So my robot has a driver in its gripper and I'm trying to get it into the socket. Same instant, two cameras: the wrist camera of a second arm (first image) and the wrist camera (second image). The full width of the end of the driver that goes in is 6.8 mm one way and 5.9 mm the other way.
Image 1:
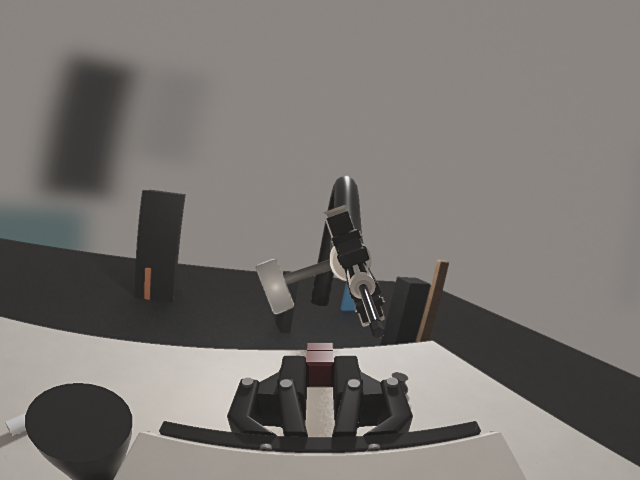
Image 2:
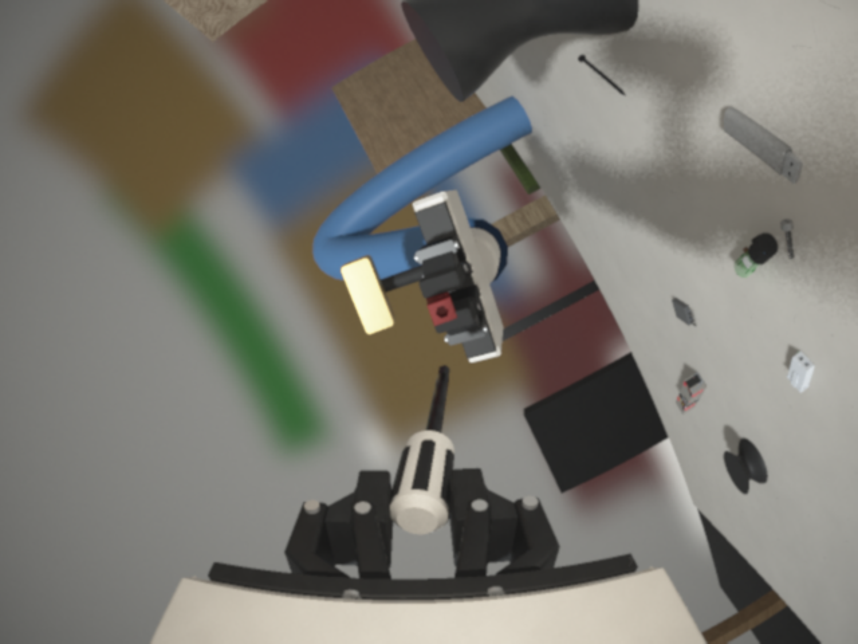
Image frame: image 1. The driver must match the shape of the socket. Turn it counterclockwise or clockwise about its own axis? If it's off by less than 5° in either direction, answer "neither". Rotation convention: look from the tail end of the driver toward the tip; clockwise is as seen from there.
neither
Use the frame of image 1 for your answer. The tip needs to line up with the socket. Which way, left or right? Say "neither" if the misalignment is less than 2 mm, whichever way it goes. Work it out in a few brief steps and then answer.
Tip at [378, 333], socket at [320, 354]
Gap along the axis ≈ 4.1 mm
Pushed straight in, it lands at [380, 335]
Its miss has a component of 63.1 px right
Scale that way ≈ 1.99 px/mm
Offset = 63.1 / 1.99 = 31.7 mm
So: left
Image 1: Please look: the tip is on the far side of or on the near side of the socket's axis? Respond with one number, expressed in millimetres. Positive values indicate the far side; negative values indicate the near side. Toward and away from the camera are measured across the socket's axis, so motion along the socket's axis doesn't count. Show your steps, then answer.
Image 1: tip at [378, 333], socket at [320, 354]
Image 2: tip at [444, 369], socket at [442, 311]
Let g be the gap along the axis, d the offset away from image 1's camera, and s the offset to the right in image 1
s ≈ 31.7 mm
In image 1 it looks 10.5 mm out along the axis: 0.41 g - 0.88 d + 0.23 s = 10.5
In image 2 it looks -5.6 mm across the axis (right is positive): 0.99 d - 0.12 s = -5.6
Solving: g = 3.9 mm, d = -1.8 mm
So: -1.8
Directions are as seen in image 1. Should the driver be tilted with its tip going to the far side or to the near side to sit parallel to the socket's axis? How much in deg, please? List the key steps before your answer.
Tip at [378, 333]
50 mm back along its center line: [366, 298]
If it were straight, that would be at [364, 308]
The difference has a component of 9.6 px to the near side
At about 1.42 px/mm, that's 9.6 / 1.42 = 6.8 mm
Its tail end leans asin(6.8 / 50) = 8° that way, so its tip points to the far side
So: 8° to the near side
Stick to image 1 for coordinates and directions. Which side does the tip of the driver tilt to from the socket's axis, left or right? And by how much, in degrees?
3° left
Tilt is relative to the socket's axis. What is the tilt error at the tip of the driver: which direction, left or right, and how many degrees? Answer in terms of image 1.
Left, 3°
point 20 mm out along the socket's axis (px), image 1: [320, 340]
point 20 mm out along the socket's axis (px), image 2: [444, 321]
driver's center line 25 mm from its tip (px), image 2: [440, 391]
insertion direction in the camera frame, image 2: [-0.02, -0.26, 0.96]
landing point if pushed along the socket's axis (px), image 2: [443, 367]
